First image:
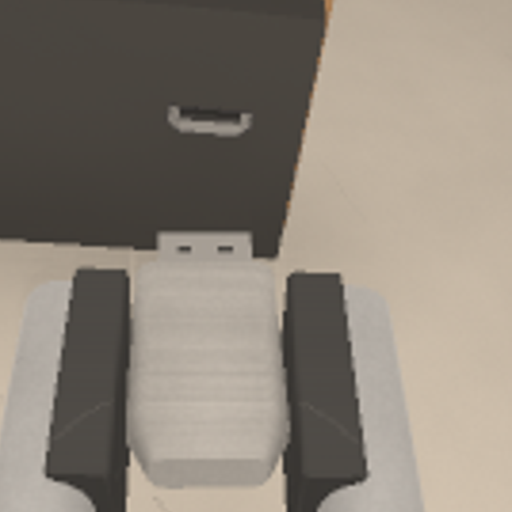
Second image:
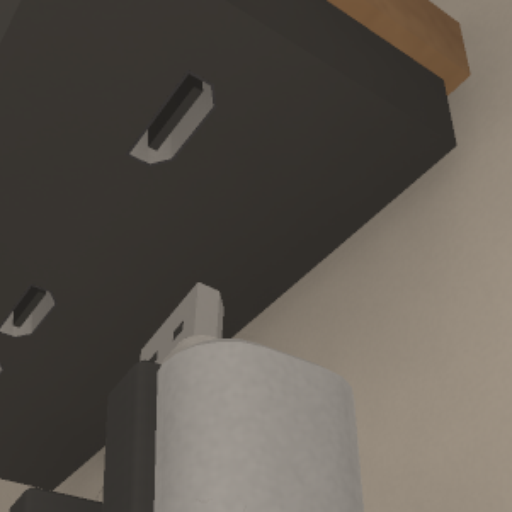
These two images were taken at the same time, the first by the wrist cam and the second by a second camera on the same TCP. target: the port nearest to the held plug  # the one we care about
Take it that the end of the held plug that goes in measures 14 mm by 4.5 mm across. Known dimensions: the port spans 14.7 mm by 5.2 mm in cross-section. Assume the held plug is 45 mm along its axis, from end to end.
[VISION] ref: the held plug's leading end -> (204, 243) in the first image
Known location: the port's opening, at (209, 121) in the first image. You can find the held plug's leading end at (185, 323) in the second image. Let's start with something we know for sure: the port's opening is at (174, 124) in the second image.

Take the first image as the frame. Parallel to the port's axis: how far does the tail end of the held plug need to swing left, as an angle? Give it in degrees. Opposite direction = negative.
+1
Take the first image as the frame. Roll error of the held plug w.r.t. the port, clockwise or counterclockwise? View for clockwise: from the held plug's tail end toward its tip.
Counterclockwise
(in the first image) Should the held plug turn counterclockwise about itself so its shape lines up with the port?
No
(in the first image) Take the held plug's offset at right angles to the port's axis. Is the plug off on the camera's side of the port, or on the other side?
the other side
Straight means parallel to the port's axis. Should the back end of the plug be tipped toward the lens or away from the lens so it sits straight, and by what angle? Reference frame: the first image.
Away from the lens, 7°
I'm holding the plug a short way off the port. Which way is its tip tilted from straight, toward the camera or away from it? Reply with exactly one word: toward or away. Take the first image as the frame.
away
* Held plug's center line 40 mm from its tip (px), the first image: (208, 443)
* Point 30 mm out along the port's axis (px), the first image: (205, 235)
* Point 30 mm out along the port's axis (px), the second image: (179, 315)
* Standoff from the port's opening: 30.8 mm
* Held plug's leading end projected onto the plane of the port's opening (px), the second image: (180, 127)
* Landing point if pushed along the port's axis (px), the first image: (208, 125)
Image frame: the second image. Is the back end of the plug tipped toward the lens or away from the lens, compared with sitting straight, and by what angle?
Toward the lens, 4°
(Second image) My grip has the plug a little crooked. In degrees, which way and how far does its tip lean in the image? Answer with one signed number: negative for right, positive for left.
-5°
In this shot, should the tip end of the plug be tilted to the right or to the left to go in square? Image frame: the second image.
It should be tilted to the left.
